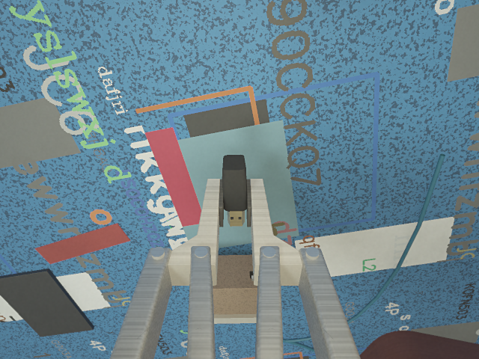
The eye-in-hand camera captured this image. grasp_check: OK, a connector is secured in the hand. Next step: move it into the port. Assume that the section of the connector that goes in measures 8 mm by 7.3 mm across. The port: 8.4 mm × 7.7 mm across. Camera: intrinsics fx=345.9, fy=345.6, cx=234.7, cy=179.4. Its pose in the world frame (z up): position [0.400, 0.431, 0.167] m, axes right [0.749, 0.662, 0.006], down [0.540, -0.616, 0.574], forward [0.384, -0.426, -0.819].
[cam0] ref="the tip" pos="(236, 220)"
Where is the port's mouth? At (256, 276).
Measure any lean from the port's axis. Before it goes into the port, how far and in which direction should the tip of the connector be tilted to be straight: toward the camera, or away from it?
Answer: 5.3° toward the camera
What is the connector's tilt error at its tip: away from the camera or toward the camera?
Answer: The tip is off by 5.3° away from the camera.
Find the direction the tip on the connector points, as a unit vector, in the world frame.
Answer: [0.68, -0.72, -0.09]
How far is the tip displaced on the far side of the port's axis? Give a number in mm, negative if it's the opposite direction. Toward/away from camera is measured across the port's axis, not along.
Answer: -15.2
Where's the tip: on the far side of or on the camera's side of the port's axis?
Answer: Camera's side
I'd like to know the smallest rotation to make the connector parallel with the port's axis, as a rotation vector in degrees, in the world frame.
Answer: [-4, -4, -1]
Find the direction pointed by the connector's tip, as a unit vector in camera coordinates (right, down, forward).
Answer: [0.03, 0.76, 0.65]
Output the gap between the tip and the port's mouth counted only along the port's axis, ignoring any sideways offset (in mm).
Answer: 57.7 mm
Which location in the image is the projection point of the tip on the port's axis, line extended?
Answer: (258, 200)
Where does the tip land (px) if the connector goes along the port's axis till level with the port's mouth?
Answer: (237, 297)
